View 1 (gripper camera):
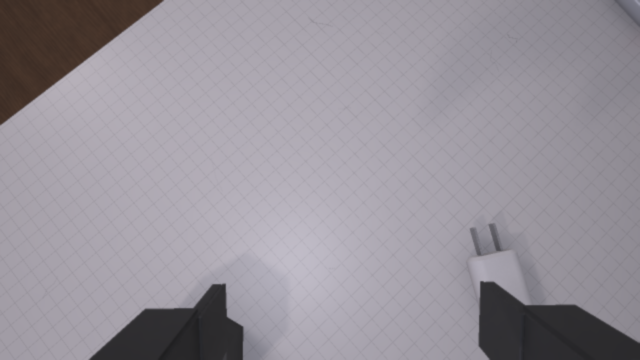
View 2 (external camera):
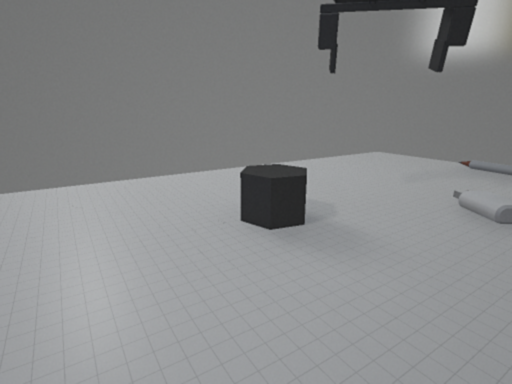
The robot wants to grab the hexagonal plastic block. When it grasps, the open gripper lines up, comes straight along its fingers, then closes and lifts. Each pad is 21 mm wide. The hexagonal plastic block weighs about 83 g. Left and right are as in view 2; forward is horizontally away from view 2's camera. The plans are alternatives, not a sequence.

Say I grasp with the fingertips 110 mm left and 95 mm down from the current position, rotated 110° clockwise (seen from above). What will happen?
A finger catches its edge, and pushes it aside.

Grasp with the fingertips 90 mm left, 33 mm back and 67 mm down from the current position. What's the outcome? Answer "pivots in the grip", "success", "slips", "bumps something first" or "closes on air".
closes on air

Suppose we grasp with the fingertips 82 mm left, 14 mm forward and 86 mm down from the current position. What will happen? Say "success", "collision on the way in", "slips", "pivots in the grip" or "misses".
misses

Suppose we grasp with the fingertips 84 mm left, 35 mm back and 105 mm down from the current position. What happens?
It's held firmly, and lifts cleanly.

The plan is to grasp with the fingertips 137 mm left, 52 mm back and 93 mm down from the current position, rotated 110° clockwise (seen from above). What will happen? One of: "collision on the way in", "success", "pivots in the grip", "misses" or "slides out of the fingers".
collision on the way in

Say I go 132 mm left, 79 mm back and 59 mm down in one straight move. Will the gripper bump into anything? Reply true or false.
false
